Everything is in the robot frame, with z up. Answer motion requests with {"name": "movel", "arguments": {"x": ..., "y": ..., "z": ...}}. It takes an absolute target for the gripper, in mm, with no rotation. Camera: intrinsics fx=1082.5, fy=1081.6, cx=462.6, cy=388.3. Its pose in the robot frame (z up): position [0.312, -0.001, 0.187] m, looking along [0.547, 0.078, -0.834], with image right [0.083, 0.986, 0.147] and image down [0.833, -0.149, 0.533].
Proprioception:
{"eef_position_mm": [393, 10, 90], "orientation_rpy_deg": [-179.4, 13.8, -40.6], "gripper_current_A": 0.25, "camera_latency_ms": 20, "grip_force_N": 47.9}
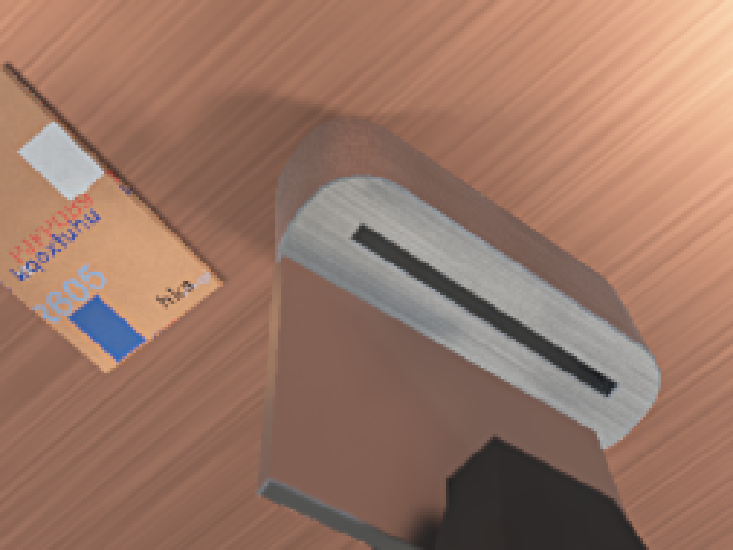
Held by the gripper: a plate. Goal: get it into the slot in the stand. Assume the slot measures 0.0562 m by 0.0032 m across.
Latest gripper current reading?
0.25 A

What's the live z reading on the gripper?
90

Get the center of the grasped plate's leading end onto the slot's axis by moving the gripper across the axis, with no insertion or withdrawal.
{"name": "movel", "arguments": {"x": 402, "y": 21, "z": 90}}
